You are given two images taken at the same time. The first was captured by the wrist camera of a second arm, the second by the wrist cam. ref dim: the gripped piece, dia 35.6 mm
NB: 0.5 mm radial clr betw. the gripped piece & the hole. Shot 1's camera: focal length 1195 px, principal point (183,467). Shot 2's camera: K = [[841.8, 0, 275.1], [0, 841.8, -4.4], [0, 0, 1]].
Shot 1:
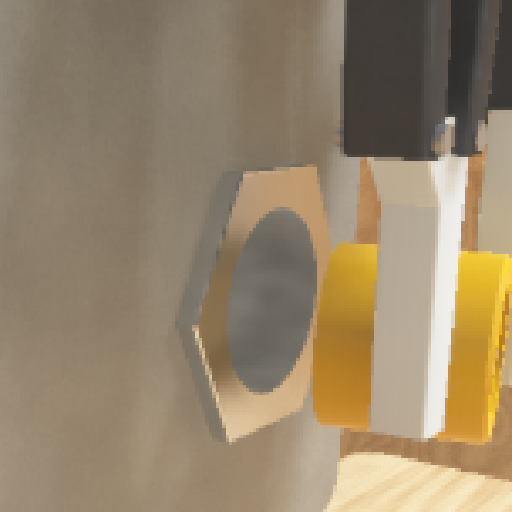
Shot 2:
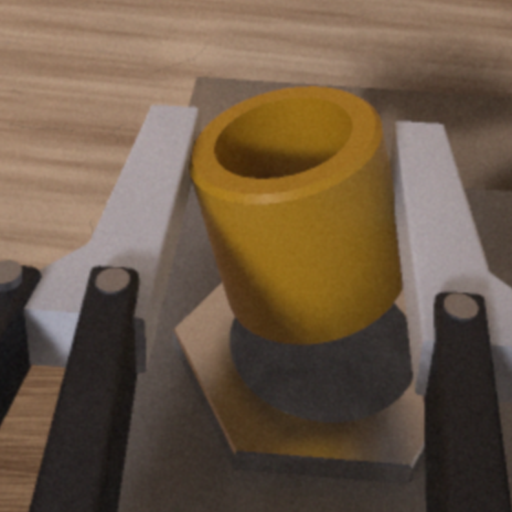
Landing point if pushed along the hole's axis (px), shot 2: (312,318)
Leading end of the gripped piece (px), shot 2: (316,272)
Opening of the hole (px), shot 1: (274,302)
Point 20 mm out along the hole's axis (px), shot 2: (330,259)
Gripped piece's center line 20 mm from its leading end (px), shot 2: (295,188)
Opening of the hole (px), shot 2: (323,339)
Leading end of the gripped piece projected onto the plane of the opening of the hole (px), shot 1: (278,326)

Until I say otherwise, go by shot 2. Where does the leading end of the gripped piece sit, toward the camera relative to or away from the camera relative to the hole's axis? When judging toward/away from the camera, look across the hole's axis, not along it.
Away
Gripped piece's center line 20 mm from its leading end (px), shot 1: (436,344)
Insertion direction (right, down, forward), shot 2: [-0.04, 0.91, 0.41]
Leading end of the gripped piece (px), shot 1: (332,335)

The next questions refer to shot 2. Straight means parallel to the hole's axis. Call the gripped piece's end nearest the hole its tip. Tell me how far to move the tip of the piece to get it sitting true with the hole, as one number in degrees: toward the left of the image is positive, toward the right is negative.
14°

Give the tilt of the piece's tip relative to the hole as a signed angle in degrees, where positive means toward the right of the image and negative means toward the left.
+14°
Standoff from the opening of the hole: 11.9 mm
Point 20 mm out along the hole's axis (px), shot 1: (368,315)

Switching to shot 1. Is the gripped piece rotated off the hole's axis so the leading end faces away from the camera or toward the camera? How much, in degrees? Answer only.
14° toward

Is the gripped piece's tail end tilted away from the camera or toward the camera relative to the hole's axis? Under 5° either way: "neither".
Away

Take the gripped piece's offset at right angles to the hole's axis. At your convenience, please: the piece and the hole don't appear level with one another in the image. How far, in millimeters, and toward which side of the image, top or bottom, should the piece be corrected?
Toward the top, 4.7 mm

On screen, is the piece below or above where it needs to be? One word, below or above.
below
